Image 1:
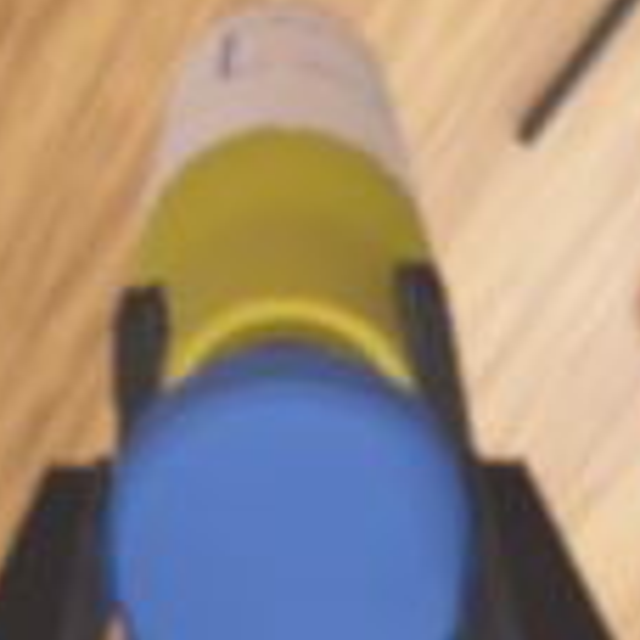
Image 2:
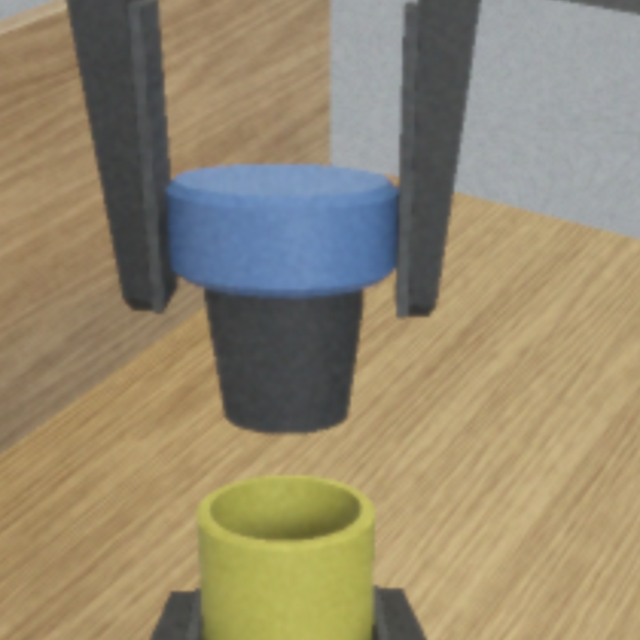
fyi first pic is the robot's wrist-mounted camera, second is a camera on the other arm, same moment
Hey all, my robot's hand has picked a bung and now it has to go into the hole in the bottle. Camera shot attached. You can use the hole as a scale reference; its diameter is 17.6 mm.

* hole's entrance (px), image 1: (288,422)
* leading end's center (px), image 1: (287,429)
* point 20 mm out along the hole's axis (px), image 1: (289,517)
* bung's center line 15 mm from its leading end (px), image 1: (289,504)
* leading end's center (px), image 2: (286,412)
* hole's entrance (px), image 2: (286,507)
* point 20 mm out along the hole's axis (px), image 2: (283,337)
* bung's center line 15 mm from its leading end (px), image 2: (284,279)
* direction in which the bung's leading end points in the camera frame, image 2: [-0.02, 0.88, 0.47]
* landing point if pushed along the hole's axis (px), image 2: (287,496)
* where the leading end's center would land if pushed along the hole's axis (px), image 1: (287,384)
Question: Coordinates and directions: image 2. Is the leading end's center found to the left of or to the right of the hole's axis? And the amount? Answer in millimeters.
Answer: 0.2 mm right
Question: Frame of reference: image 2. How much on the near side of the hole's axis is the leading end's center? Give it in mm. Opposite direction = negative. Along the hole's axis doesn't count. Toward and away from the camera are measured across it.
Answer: -3.1
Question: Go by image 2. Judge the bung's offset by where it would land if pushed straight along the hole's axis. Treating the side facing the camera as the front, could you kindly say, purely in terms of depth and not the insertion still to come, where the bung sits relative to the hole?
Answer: Behind it
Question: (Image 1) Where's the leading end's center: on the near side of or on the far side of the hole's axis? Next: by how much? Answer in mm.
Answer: 3.2 mm to the near side
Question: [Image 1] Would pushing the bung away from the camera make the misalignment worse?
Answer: No
